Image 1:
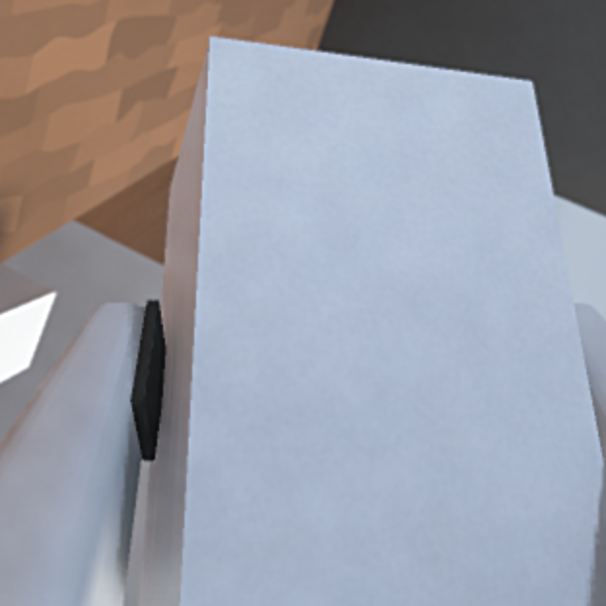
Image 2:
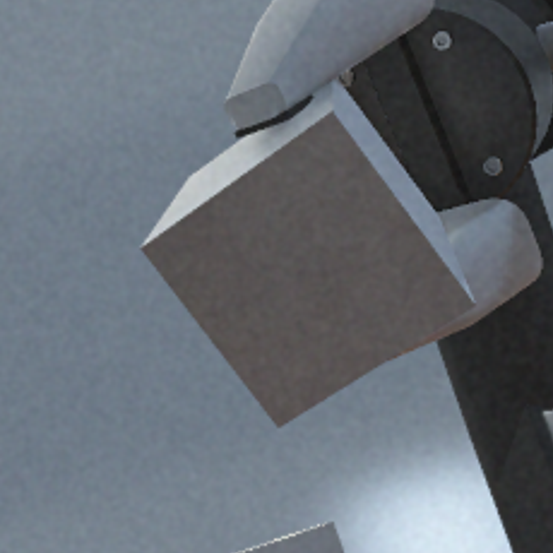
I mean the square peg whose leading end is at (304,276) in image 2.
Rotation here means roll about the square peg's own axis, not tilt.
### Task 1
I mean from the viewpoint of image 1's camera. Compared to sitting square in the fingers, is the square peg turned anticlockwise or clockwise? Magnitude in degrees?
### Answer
Clockwise, 13 deg
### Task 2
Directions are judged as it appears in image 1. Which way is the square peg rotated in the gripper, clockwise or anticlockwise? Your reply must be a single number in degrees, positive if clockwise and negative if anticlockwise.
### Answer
13
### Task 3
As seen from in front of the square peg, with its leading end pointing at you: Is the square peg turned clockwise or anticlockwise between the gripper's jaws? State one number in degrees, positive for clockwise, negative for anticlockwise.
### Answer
-13
